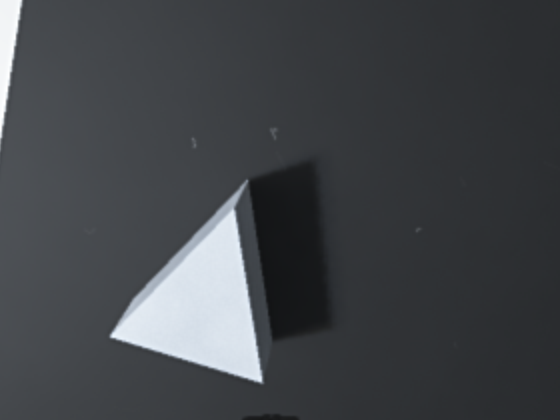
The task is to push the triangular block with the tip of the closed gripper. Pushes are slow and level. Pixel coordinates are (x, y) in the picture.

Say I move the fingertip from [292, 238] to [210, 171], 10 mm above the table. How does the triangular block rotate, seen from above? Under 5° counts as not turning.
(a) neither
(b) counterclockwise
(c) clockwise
b
